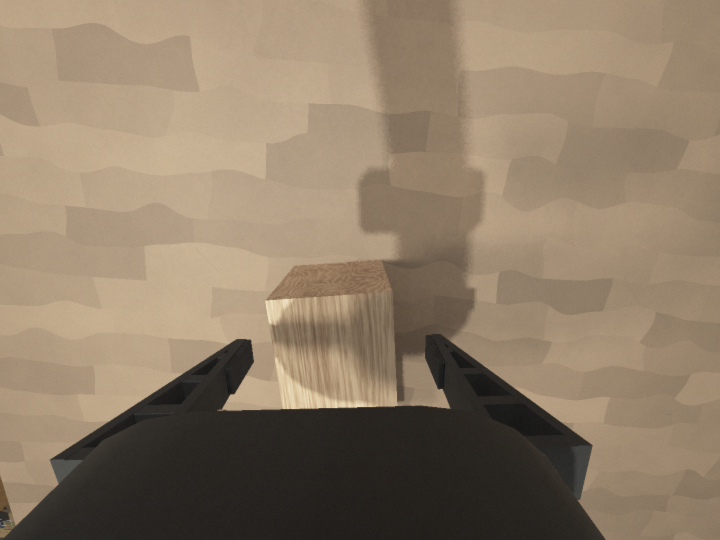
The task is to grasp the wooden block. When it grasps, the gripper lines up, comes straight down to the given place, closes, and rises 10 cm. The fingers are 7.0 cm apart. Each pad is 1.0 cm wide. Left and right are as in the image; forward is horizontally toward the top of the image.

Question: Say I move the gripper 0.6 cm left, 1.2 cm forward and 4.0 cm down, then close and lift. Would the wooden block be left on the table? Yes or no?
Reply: No
